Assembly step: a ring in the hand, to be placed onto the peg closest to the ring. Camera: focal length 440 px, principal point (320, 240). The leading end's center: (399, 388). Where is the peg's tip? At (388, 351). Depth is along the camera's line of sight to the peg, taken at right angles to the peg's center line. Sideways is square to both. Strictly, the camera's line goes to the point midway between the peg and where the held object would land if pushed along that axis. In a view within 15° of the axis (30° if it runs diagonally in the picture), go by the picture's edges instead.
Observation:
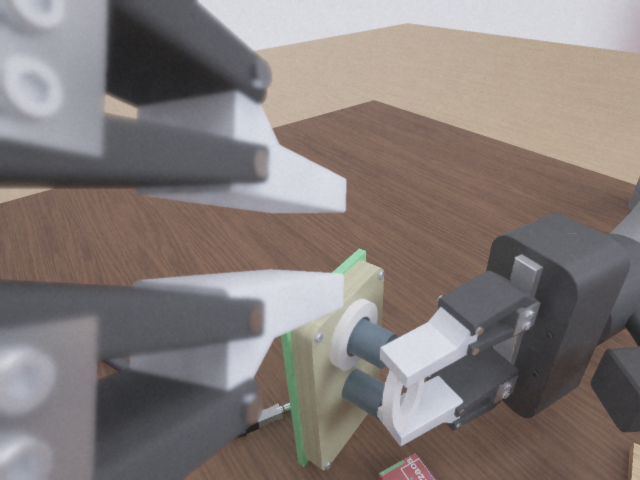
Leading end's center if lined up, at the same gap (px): (409, 362)
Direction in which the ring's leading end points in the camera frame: [-0.82, -0.11, 0.56]
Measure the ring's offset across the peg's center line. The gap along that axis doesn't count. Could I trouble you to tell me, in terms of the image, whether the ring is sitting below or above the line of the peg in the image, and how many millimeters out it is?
Below, 15.6 mm
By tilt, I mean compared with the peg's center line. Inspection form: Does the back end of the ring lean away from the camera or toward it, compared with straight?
The back end leans 5° toward the camera.
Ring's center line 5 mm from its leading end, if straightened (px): (407, 392)
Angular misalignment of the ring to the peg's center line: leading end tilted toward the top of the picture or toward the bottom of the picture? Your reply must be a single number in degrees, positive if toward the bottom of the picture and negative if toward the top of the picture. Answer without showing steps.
10
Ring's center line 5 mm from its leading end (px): (407, 390)
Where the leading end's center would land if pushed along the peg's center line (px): (378, 376)
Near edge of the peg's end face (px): (383, 348)
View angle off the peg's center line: 72 degrees
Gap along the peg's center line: 13.9 mm
